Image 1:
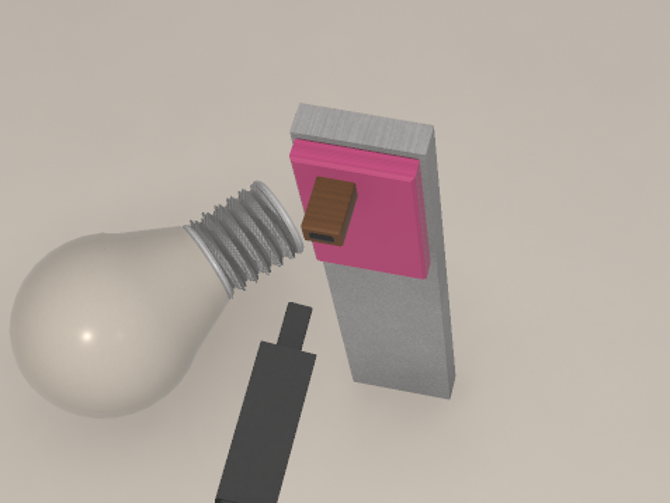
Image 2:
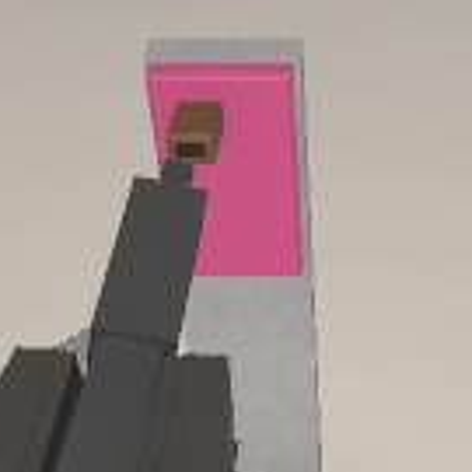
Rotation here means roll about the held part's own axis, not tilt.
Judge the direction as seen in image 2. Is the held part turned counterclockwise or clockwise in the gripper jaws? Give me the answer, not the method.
Clockwise
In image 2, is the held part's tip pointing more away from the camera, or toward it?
Away
